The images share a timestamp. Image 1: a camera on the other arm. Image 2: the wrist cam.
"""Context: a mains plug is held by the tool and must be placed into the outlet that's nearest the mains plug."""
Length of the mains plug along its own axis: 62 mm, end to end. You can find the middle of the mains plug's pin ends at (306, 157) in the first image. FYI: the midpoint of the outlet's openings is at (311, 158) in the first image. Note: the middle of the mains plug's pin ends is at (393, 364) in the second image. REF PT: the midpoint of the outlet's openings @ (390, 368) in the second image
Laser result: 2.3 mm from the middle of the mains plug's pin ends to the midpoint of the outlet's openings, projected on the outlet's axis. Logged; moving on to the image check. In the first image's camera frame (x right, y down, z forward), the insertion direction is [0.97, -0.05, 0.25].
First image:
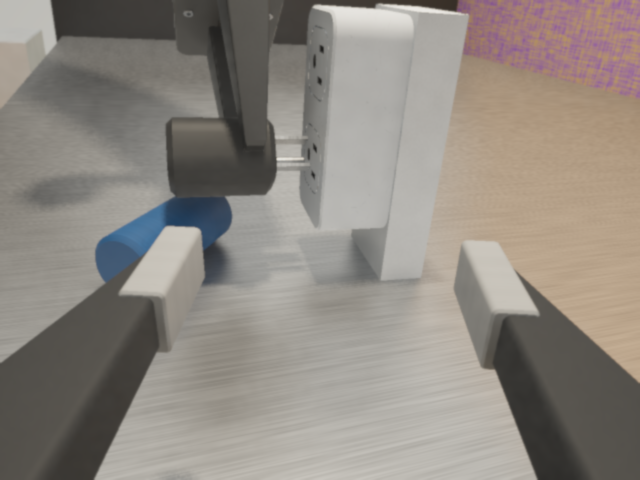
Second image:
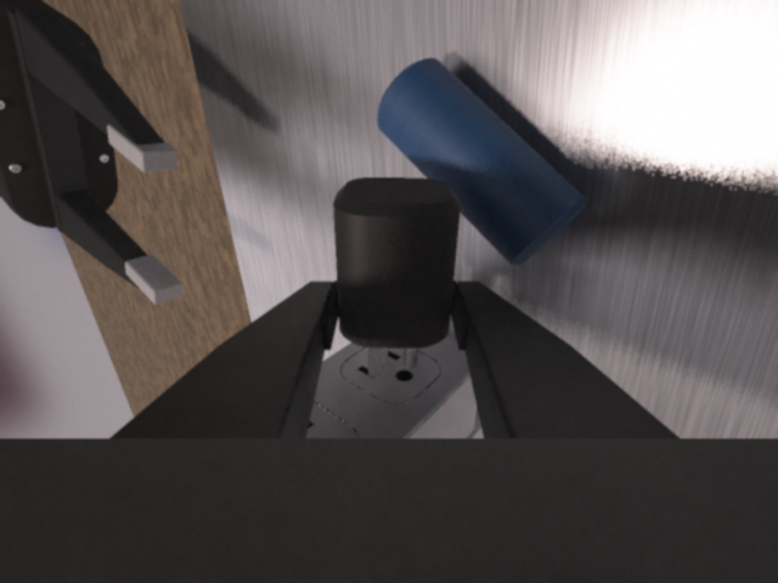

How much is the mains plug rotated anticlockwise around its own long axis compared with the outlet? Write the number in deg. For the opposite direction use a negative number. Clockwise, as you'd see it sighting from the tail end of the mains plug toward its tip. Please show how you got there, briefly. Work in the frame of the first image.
Across its tip, its midline runs from (304, 143) to (307, 172)
Matched to the outlet, that would run from (307, 142) to (305, 172)
So it's rolled about 39° anticlockwise
Final answer: 39
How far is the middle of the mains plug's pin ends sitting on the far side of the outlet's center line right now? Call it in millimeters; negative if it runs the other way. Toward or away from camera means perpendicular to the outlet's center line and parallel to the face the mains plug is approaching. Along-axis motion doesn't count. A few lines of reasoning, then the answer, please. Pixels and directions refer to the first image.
The first image: tip at (306, 157), outlet at (311, 158)
The second image: tip at (393, 364), outlet at (390, 368)
Let g be the gap along the axis, d the offset away from the first image's camera, and s the offset downward in the first image
s ≈ -0.3 mm
In the first image it looks 2.5 mm out along the axis: 0.97 g + 0.23 d = 2.5
In the second image it looks 0.8 mm across the axis (right is positive): 0.94 d + 0.35 s = 0.8
Solving: g = 2.3 mm, d = 1.0 mm
Final answer: 1.0
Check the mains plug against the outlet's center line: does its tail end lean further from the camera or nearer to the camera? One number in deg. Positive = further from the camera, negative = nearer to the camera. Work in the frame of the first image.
1
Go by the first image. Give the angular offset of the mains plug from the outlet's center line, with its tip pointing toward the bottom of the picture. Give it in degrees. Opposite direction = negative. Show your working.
Tip at (306, 157)
50 mm back along its center line: (195, 158)
If it were straight, that would be at (195, 158)
The difference has a component of 0.0 px toward the top of the picture
At about 2.3 px/mm, that's 0.0 / 2.3 = 0.0 mm
Its tail end leans asin(0.0 / 50) = 0° that way
Final answer: 0
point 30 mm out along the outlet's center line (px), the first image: (246, 158)
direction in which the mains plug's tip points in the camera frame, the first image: [0.97, -0.05, 0.23]
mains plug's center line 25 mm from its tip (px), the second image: (394, 302)
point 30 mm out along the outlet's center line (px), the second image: (391, 293)
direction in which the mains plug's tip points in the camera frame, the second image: [-0.02, 0.88, 0.47]
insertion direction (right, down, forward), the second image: [-0.01, 0.88, 0.47]
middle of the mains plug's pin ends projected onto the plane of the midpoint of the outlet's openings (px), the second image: (393, 370)
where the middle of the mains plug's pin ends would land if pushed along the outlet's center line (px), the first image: (311, 157)
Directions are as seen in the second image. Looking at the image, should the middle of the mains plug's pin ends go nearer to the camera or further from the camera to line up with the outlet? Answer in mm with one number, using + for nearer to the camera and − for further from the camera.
-0.7
